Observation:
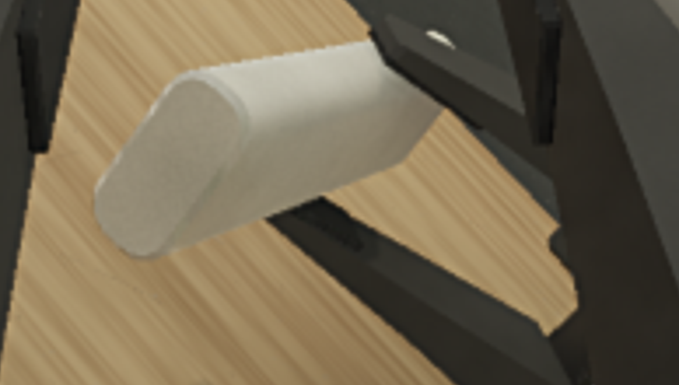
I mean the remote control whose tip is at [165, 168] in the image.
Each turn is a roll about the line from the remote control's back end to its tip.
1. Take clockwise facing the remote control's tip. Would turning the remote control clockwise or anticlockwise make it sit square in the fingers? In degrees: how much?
clockwise, 6 deg
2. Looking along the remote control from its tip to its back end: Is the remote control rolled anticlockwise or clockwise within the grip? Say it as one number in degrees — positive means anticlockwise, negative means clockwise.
+6
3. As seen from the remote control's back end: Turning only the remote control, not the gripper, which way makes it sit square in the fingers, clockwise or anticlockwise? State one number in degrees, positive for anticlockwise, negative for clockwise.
+6
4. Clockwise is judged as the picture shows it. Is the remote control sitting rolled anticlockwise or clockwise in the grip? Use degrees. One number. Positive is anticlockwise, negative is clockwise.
+6
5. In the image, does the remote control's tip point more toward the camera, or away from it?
toward
